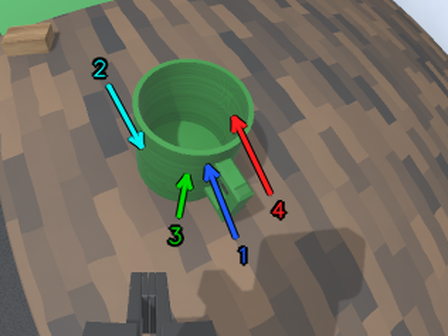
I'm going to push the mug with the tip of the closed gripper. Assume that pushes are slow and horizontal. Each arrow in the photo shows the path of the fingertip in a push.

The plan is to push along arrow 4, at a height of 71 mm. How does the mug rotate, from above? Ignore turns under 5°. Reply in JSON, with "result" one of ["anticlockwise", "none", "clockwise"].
{"result": "anticlockwise"}
